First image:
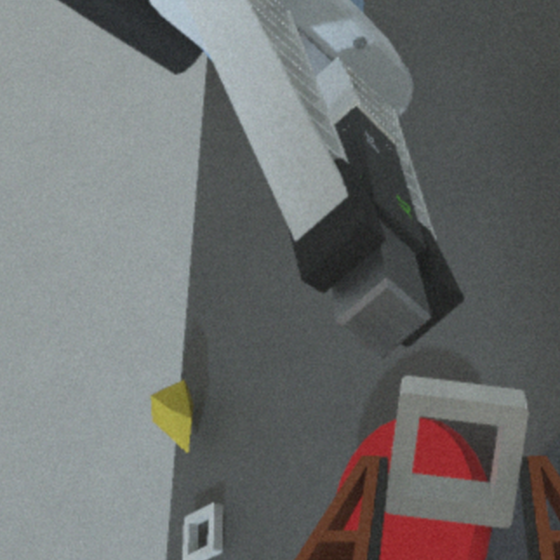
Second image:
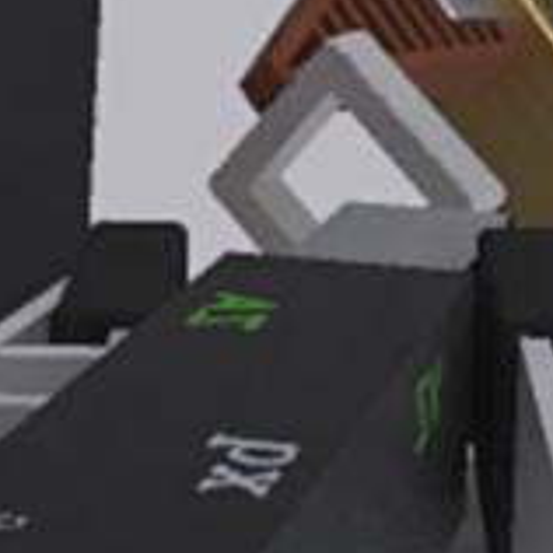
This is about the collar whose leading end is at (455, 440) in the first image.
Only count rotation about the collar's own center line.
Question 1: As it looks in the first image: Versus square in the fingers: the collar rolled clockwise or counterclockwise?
Clockwise
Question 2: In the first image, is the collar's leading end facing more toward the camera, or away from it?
Away
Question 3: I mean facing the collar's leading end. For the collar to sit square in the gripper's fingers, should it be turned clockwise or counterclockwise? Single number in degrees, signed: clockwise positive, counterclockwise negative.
8
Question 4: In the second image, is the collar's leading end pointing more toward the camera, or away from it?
Toward
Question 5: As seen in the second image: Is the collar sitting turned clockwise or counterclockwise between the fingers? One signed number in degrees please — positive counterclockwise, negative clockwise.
8
